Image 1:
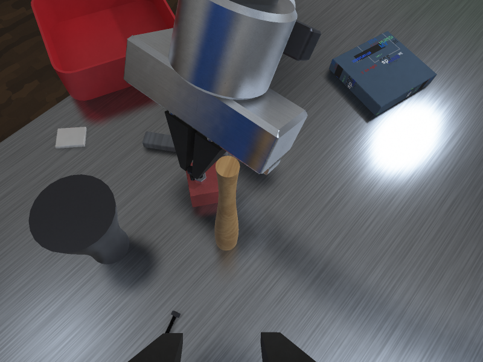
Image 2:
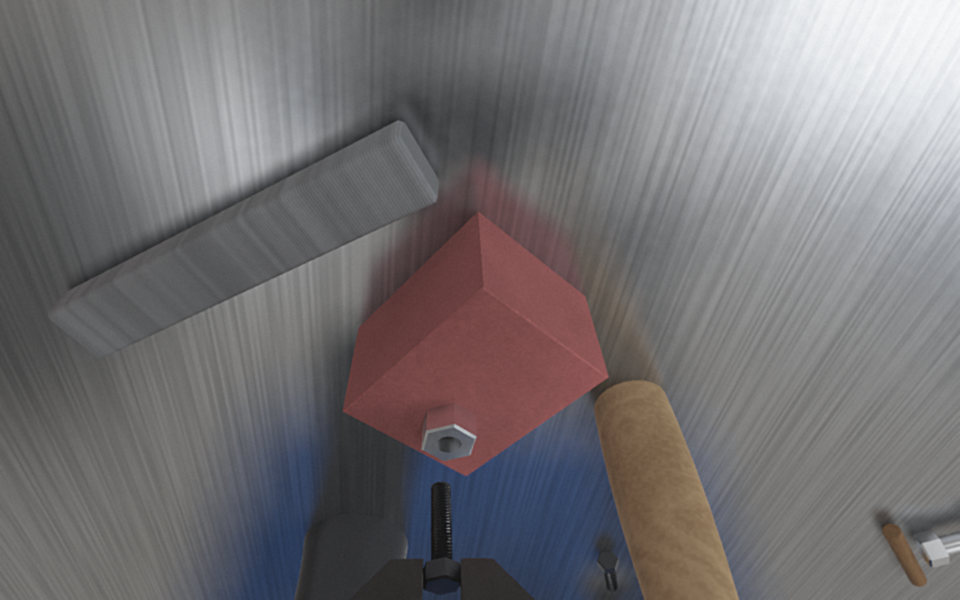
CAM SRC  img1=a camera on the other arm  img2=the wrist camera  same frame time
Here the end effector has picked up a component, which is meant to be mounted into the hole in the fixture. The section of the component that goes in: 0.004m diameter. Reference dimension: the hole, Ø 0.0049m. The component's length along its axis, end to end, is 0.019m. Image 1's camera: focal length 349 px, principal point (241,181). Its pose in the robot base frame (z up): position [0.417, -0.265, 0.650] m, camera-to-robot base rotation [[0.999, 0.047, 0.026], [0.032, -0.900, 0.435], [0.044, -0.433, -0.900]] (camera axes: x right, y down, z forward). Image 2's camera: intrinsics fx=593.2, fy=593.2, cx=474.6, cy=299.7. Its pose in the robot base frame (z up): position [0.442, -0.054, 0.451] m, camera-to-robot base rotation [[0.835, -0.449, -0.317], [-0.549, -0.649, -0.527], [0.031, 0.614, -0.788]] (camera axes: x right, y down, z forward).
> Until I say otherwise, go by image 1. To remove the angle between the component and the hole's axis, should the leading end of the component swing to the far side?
No
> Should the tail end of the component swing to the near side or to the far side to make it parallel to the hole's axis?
Far side
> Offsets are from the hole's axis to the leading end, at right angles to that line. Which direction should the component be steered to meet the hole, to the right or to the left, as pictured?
It should be steered to the right.
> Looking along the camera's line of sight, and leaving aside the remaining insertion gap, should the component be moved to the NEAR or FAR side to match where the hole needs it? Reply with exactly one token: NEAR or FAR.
FAR
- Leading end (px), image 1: (192,178)
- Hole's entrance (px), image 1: (200,175)
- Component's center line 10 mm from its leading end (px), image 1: (191,173)
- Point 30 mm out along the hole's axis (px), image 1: (197,159)
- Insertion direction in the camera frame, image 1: [-0.04, 0.43, 0.90]
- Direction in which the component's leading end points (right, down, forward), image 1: [-0.05, 0.40, 0.92]
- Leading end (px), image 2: (440,486)
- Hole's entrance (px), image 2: (448,444)
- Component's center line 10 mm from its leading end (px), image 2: (441,534)
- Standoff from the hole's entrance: 4 mm
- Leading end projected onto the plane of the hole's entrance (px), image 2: (441,468)
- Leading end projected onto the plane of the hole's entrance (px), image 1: (193,180)
